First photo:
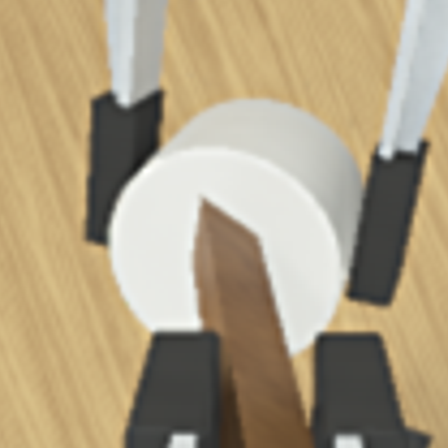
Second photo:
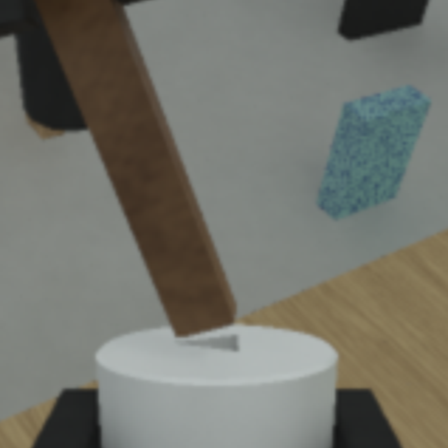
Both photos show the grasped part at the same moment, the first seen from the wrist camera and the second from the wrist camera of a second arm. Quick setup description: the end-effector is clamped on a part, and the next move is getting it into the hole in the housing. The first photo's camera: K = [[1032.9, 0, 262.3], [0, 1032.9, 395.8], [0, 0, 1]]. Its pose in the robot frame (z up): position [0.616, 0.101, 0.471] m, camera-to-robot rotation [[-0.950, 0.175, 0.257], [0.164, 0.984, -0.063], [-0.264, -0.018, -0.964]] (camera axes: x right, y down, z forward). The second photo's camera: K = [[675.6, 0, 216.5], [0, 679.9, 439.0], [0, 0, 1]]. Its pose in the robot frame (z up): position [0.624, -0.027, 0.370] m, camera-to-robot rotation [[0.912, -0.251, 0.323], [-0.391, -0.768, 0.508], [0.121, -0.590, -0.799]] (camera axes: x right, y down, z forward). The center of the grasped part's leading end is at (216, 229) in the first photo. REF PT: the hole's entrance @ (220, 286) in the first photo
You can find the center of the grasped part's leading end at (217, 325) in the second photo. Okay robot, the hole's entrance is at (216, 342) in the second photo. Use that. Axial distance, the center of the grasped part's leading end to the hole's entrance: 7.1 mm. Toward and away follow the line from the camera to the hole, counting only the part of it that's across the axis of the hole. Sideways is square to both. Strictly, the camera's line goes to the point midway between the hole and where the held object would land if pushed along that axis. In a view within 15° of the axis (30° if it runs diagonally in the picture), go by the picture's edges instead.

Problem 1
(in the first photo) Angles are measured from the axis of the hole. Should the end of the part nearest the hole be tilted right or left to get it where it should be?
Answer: right

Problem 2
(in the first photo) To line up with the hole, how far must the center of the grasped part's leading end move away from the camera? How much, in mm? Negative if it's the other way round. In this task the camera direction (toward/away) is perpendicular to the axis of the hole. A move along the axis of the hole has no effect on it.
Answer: 14.7

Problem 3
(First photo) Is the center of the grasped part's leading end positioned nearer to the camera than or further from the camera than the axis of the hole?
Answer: nearer

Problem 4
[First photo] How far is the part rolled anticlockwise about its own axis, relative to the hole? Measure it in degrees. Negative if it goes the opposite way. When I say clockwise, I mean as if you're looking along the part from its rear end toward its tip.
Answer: -4
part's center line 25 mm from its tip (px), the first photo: (229, 293)
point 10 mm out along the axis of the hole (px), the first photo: (207, 308)
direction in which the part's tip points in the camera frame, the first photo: [-0.12, -0.58, 0.80]
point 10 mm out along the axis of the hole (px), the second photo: (216, 295)
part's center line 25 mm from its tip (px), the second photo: (165, 194)
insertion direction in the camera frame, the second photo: [0.00, 0.93, 0.36]
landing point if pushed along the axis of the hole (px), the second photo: (217, 361)
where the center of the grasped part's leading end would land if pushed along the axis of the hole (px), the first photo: (226, 215)

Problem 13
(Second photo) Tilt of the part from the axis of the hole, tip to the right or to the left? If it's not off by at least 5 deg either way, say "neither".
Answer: right

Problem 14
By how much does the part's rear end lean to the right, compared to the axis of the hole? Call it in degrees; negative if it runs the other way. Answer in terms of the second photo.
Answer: -22

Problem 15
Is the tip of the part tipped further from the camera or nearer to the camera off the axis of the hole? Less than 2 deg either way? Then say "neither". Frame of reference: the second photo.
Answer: neither
